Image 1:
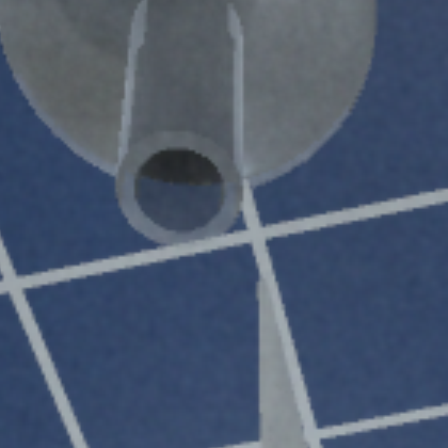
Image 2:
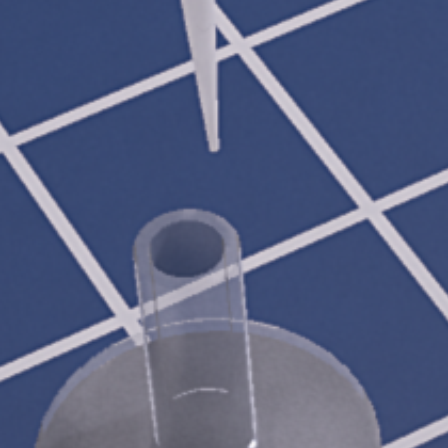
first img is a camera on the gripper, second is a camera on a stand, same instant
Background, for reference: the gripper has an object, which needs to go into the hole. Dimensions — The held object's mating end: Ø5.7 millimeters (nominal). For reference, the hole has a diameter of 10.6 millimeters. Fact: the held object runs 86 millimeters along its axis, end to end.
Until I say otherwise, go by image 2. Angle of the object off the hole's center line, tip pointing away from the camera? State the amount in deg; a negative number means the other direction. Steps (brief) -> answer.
If it were straight, the object would be seen about 44° from end-on
It's seen about 47° from end-on
Its tail end leans 47 - 44 = 3° away from the camera, so its tip points toward the camera
Answer: -3
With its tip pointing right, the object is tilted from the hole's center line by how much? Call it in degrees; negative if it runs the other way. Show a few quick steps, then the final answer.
Tip at [214, 148]
20 mm back along its center line: [202, 39]
If it were straight, that would be at [204, 45]
The difference has a component of 2.0 px left
At about 7.48 px/mm, that's 2.0 / 7.48 = 0.3 mm
Its tail end leans asin(0.3 / 20) = 1° that way, so its tip points right
Answer: 1
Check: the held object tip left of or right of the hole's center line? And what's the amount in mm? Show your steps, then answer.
Tip at [214, 148], hole at [186, 248]
Gap along the axis ≈ 8.1 mm
Pushed straight in, it lands at [217, 188]
Its miss has a component of 37.0 px right
Scale that way ≈ 7.22 px/mm
Offset = 37.0 / 7.22 = 5.1 mm
Answer: Right, 5.1 mm
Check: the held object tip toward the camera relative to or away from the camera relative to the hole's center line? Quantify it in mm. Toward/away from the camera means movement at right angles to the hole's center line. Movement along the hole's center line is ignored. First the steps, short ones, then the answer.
Image 2: tip at [214, 148], hole at [186, 248]
Image 1: tip at [263, 282], hole at [179, 190]
Let g be the gap along the axis, d the offset away from image 2's camera, and s the offset to the right in image 2
s ≈ 5.1 mm
In image 2 it looks 13.3 mm out along the axis: 0.67 g + 0.74 d - 0.01 s = 13.3
In image 1 it looks 10.2 mm across the axis (right is positive): 1.0 d - 0.09 s = 10.2
Solving: g = 8.2 mm, d = 10.7 mm
Answer: Away, 10.7 mm
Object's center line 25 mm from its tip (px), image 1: [279, 411]
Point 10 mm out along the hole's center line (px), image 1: [177, 236]
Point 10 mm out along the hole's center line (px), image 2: [181, 199]
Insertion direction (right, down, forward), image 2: [0.05, 0.70, 0.71]
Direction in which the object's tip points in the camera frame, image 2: [0.07, 0.74, 0.67]
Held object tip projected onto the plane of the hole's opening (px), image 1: [262, 245]
